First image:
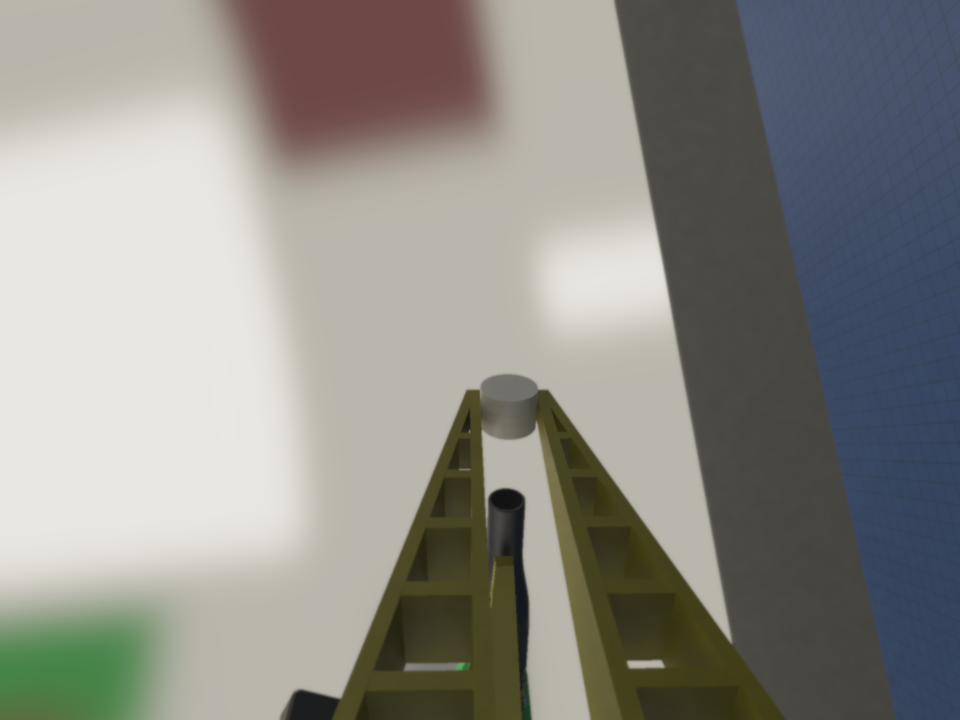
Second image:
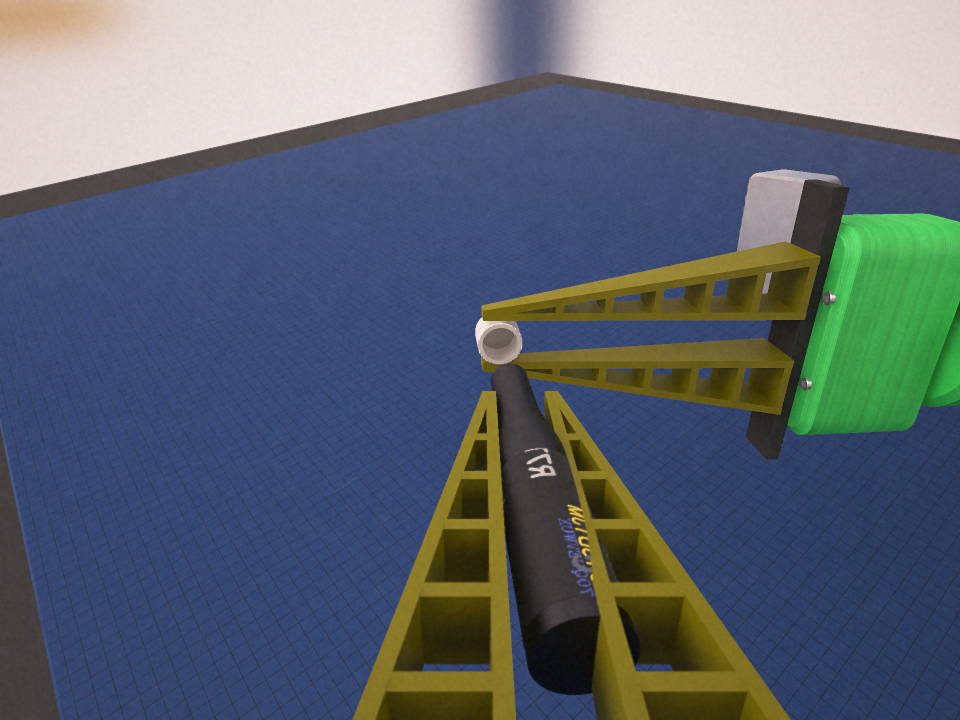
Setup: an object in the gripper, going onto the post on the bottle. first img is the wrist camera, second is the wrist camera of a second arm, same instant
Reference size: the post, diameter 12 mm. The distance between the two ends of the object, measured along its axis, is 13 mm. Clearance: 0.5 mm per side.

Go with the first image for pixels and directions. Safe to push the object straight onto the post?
Yes. It's lined up and straight, so guide it straight on.

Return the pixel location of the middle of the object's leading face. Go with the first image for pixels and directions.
(507, 425)

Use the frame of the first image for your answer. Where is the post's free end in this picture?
(506, 499)

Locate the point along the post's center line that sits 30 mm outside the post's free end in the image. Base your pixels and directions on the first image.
(509, 416)

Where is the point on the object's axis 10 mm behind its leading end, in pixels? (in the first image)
(508, 395)

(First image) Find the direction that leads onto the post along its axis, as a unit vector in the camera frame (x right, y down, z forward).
[-0.01, 0.90, 0.43]

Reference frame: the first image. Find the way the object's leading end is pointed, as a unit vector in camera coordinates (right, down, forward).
[-0.01, 0.90, 0.43]

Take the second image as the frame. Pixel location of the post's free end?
(509, 379)

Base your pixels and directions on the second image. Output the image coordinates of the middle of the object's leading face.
(500, 344)

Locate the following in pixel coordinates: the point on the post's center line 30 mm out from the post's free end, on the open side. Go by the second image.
(499, 342)

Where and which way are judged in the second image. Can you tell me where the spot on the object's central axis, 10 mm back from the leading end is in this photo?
(497, 333)

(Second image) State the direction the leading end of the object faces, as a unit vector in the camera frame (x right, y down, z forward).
[0.08, 0.43, -0.90]

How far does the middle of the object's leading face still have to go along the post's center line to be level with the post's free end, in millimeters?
27.3 mm

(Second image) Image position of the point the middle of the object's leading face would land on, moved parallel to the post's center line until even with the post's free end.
(509, 378)

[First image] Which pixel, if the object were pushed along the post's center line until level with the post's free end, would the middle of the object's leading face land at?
(505, 499)
